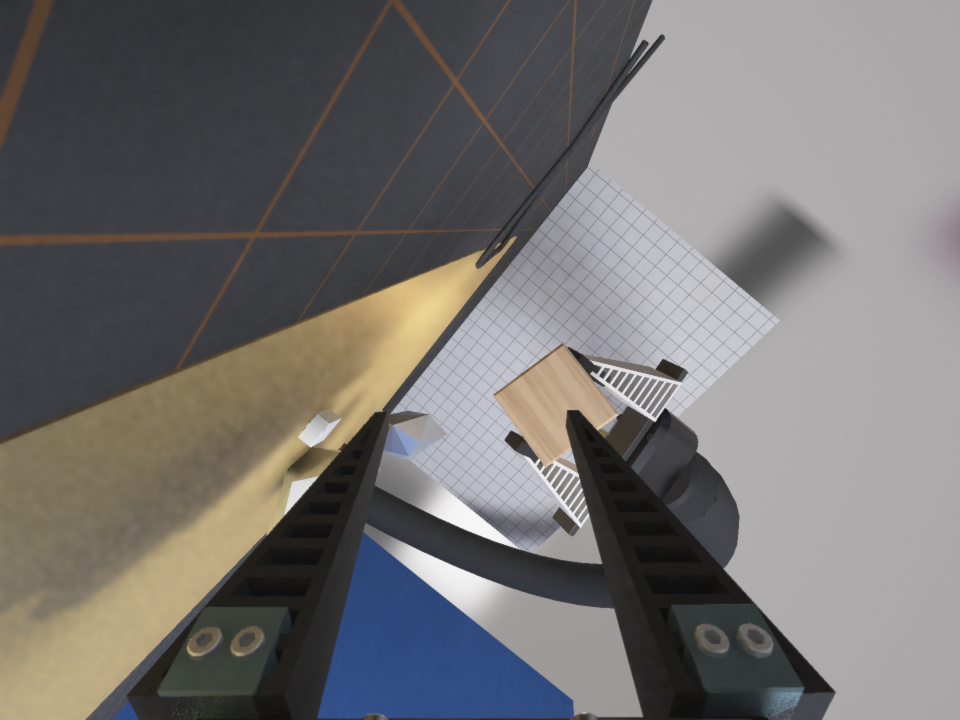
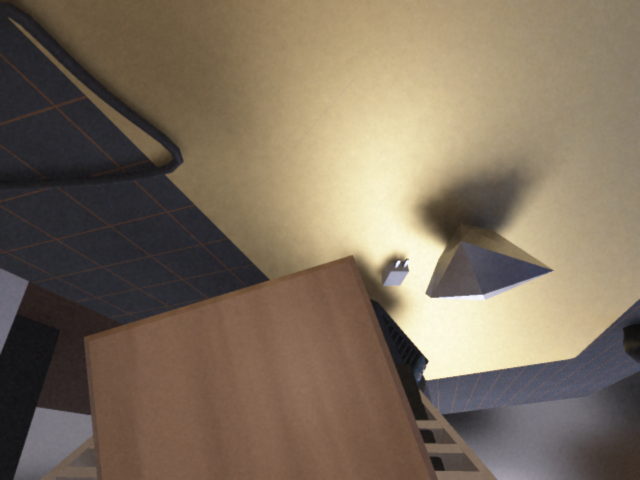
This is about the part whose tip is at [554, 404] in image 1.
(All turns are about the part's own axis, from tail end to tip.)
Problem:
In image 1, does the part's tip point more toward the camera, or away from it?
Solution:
toward

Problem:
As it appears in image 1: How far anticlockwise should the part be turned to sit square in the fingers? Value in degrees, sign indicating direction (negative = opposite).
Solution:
+19

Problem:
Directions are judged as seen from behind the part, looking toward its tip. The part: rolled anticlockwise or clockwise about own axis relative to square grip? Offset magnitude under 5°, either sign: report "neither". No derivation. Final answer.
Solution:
anticlockwise
